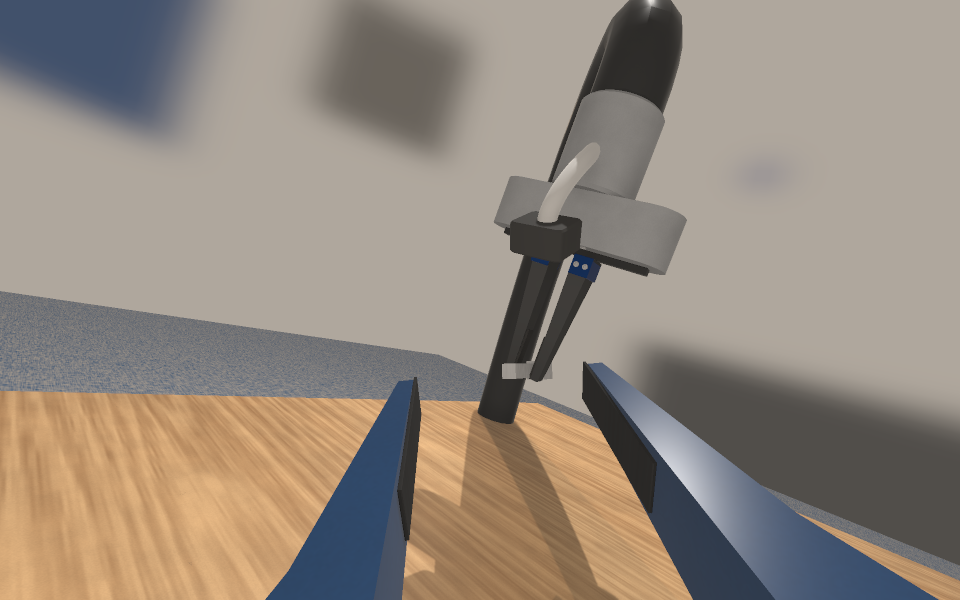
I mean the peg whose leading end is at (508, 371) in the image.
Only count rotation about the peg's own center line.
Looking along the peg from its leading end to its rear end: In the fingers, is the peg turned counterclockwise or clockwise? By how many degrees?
counterclockwise, 25°
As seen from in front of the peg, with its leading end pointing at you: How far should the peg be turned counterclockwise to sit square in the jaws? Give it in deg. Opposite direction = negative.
-25
